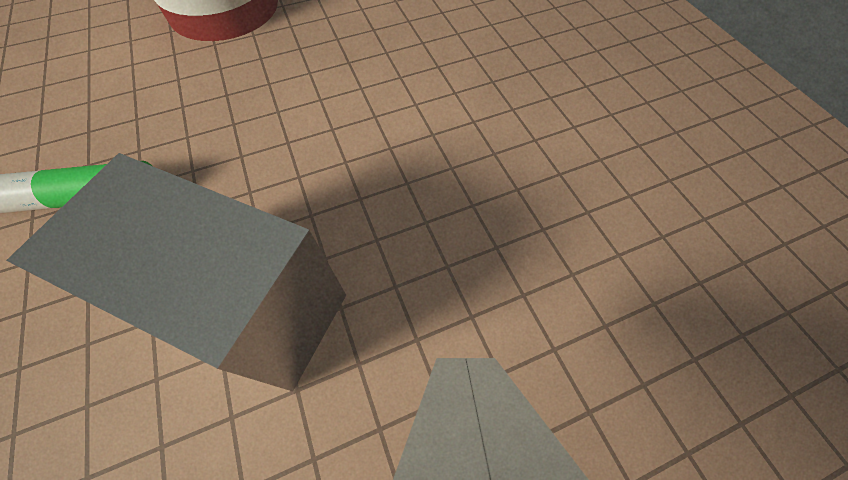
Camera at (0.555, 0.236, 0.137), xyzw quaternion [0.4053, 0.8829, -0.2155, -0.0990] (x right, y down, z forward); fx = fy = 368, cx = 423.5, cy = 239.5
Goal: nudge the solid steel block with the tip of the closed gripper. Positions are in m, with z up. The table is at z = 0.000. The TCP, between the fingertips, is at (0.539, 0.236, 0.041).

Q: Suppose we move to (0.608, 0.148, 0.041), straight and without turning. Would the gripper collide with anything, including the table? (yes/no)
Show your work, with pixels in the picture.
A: Path of the gripper's tip: (464, 376) to (26, 355)
Height above the table: 0.041 m to 0.041 m
After 0.046 m, a finger hits the solid steel block at (243, 349).
Answer: yes
